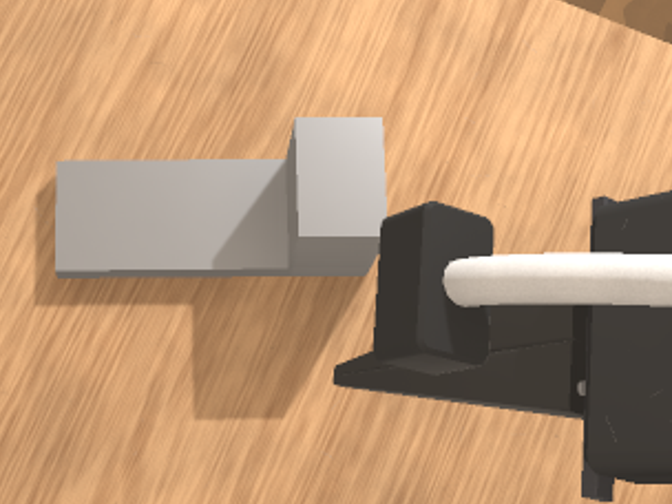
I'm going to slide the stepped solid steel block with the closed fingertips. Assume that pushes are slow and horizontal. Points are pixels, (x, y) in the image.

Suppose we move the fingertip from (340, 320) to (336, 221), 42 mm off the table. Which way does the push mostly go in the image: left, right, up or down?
up

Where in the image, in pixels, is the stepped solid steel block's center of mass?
(269, 207)

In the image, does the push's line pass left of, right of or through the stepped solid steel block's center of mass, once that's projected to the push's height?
Right of it

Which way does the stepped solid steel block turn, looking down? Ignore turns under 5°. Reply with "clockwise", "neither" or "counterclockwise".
counterclockwise
